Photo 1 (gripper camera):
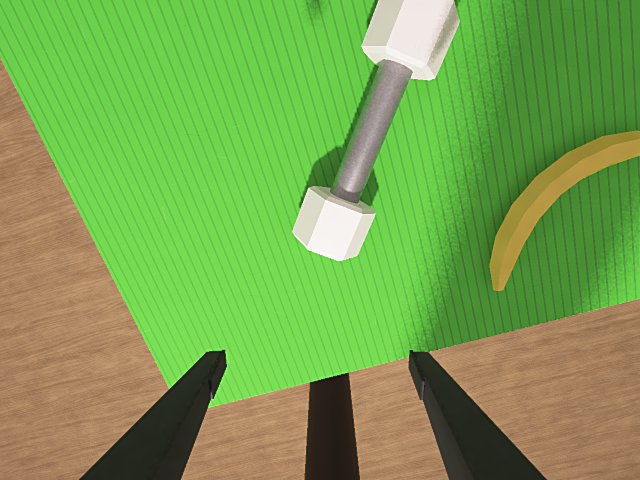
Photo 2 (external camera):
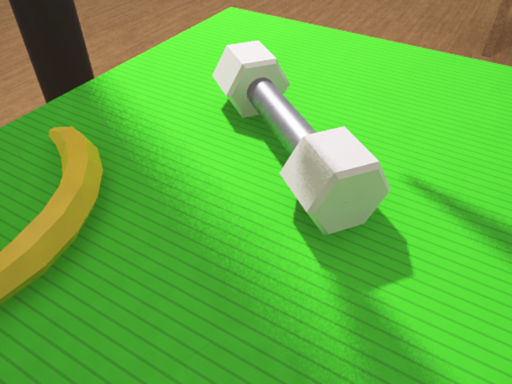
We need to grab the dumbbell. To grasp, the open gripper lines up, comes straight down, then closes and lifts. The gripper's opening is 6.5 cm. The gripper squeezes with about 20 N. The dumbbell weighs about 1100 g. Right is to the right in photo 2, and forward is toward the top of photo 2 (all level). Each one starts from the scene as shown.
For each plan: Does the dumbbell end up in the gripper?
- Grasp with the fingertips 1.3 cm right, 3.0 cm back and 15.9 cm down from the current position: No.
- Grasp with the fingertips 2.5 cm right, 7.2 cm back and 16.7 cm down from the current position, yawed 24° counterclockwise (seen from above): No.
